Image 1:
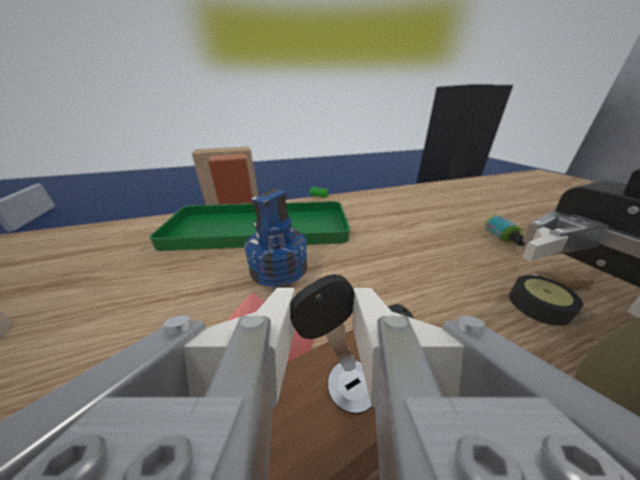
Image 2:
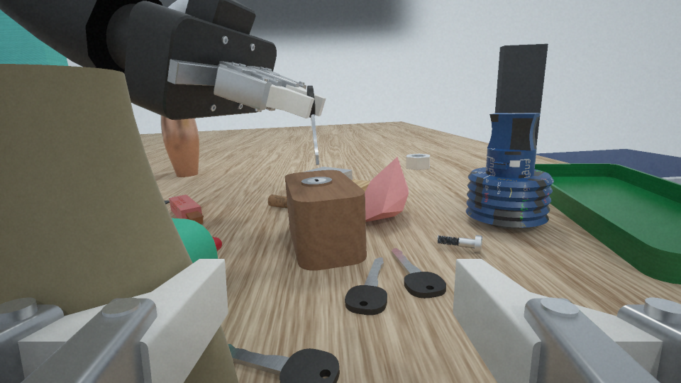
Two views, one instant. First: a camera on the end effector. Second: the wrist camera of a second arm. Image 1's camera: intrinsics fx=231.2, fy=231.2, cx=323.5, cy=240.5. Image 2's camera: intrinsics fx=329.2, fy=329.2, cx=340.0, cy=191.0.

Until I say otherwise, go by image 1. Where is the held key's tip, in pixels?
(352, 367)
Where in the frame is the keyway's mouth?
(352, 384)
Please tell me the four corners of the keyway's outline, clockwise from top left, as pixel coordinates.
(344, 385), (357, 377), (361, 382), (347, 391)
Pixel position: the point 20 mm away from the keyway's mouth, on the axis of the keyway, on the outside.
(356, 356)
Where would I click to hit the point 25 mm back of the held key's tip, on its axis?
(338, 338)
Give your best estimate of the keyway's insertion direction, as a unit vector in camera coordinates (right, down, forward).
[0.00, 0.86, 0.52]
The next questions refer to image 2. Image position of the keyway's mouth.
(316, 180)
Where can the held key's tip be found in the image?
(317, 164)
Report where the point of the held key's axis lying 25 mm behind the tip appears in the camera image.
(313, 128)
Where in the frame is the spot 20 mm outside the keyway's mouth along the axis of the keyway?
(314, 151)
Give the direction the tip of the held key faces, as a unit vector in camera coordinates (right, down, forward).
[0.11, 0.99, -0.03]
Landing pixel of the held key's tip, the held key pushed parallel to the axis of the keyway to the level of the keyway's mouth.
(318, 180)
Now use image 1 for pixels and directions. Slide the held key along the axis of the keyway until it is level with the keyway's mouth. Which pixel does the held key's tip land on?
(350, 381)
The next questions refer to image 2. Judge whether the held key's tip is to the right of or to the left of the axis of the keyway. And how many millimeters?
Right, 1.3 mm
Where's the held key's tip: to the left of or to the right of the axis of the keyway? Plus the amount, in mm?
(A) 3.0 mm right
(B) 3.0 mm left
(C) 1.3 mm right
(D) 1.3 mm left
C
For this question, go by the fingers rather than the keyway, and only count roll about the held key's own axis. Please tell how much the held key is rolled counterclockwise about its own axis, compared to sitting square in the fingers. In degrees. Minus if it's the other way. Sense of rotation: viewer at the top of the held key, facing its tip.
+27.8
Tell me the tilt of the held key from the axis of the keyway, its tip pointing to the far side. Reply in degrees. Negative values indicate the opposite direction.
-17.4
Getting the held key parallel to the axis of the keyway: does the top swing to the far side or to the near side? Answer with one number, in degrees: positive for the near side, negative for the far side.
+17.4
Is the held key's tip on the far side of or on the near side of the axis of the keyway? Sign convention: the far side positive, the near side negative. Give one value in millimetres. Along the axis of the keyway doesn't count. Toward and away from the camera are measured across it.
+0.3
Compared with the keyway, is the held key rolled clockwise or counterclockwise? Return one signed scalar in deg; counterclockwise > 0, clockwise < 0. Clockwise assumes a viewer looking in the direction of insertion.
-2.7
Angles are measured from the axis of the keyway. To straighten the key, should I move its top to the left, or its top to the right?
Top to the right
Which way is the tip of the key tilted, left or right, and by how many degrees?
Right, 2.4 degrees
